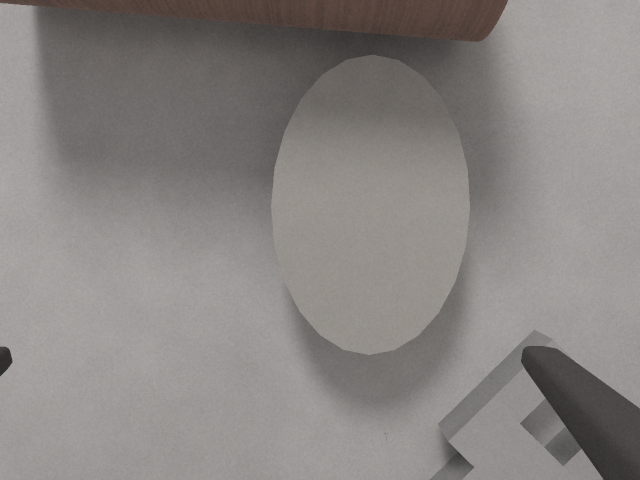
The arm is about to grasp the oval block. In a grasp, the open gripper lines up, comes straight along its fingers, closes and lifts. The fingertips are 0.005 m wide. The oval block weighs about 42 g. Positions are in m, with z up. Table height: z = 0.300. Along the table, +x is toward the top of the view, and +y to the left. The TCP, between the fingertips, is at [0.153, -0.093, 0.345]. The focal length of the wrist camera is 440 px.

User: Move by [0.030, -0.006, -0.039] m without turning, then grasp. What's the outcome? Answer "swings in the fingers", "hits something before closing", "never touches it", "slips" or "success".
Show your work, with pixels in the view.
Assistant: Open fingertips: [123, 207] and [483, 209]
Their height above the table: 0.006 m
Way in: clear.
The fingers overlap it by 0.008 m from their tips.
Width at the pads: 0.053 m
Once gripped, the pads press on it head-on.
Weight: about 42 g
Center of mass: [367, 207]
The pads can hold that.
Answer: success
